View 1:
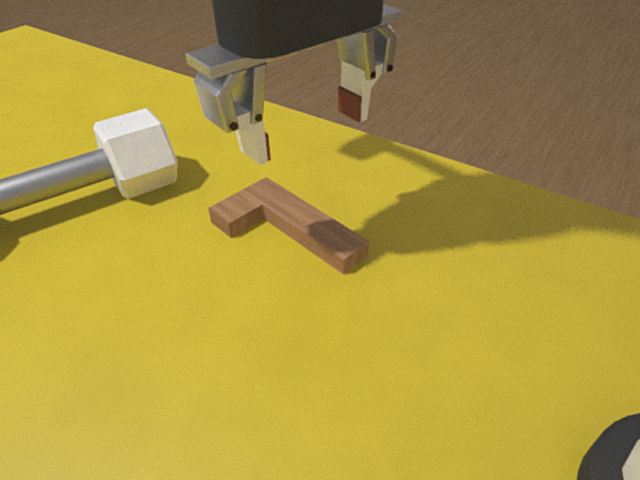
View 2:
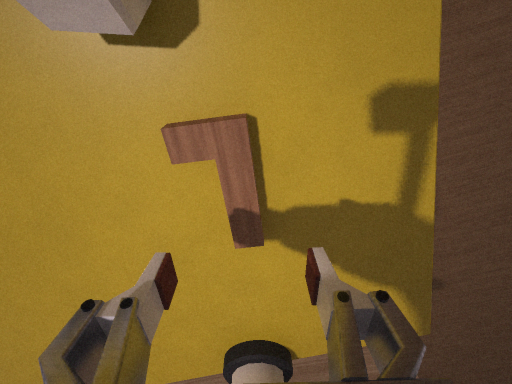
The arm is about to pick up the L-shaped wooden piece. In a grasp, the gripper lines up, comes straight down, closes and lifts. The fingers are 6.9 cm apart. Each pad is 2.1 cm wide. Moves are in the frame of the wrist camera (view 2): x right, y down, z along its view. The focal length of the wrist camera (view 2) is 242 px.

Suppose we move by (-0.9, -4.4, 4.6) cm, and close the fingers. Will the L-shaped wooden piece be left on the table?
Yes.

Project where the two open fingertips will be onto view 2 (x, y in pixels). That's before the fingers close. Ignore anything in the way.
(184, 184) and (280, 181)

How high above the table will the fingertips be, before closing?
1.9 cm

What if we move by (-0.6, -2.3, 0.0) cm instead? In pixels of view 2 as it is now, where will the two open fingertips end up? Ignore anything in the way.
(163, 223) and (295, 219)

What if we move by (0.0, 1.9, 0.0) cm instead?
(174, 302) and (306, 298)
